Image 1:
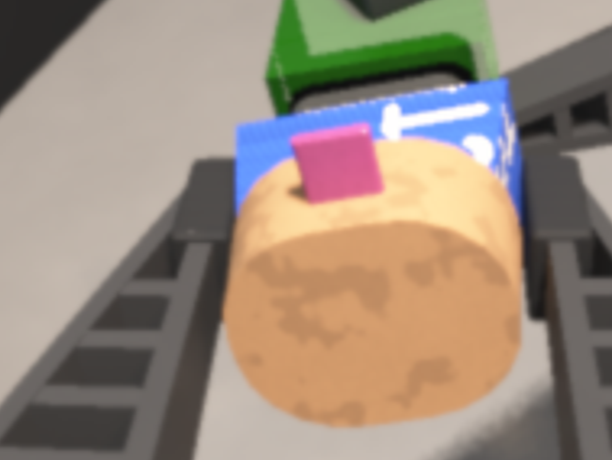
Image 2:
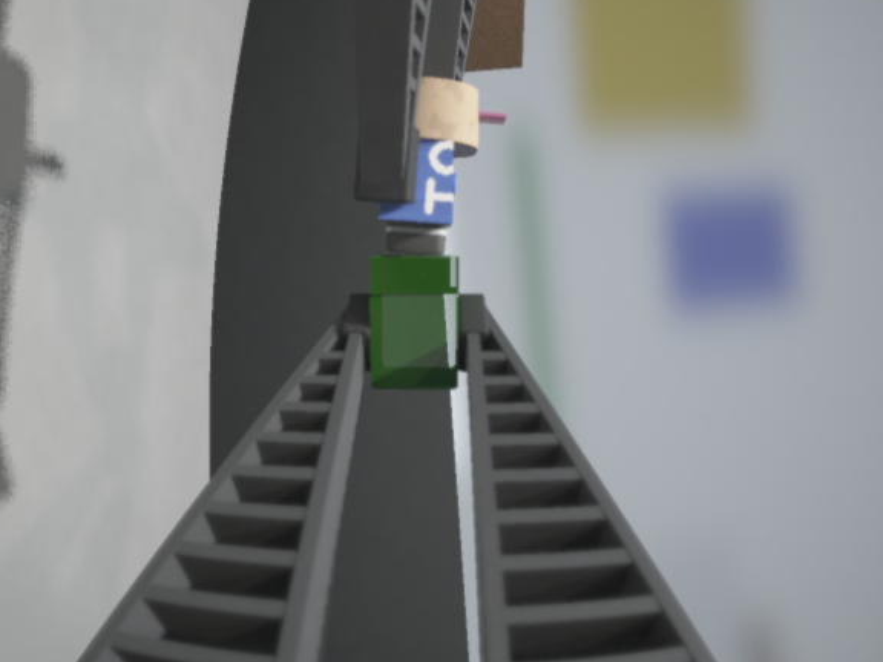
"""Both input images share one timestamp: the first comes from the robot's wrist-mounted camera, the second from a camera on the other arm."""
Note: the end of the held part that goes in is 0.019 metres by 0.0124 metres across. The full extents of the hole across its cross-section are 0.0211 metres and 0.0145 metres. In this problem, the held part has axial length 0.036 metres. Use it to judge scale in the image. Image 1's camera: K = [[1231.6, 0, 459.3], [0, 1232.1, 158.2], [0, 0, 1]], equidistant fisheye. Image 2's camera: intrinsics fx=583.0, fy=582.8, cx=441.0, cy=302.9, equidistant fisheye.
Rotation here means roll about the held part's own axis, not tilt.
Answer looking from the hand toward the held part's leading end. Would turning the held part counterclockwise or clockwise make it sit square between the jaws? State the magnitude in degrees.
clockwise, 11°
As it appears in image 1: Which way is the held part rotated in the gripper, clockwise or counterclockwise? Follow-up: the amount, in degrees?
counterclockwise, 11°
